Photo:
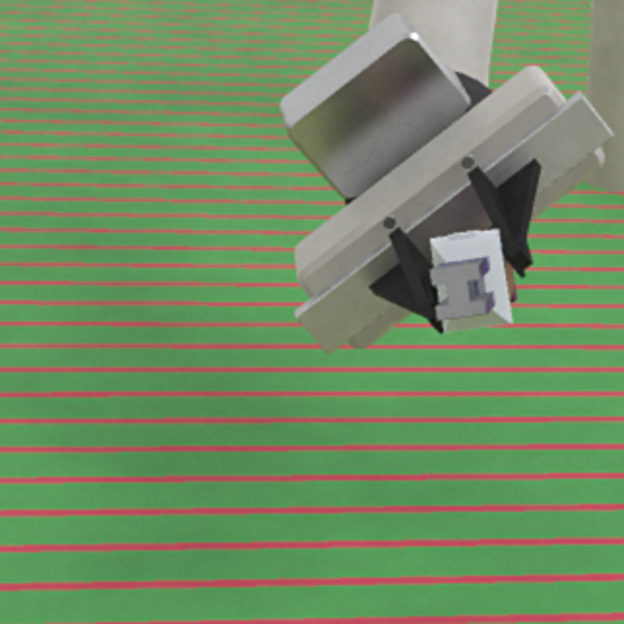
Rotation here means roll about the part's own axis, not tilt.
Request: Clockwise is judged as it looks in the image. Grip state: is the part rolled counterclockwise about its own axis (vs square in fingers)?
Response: no
